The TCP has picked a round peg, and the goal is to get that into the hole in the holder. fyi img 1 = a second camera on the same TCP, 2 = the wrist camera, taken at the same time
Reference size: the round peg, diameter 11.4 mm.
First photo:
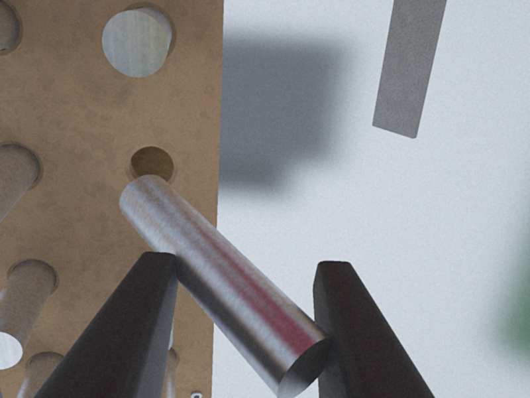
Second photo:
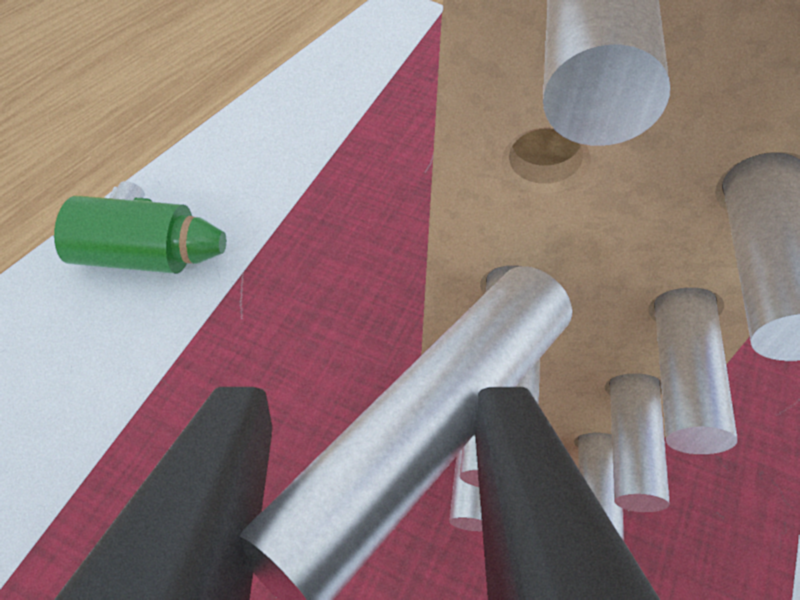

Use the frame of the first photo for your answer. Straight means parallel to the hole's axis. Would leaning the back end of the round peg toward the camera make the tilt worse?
No
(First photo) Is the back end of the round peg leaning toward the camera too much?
No
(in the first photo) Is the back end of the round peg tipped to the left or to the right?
right
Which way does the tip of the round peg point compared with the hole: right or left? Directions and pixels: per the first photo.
Left
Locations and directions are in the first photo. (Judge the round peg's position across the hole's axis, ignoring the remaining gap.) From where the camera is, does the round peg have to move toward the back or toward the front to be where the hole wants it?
back
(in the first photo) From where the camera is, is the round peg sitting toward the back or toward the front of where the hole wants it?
front
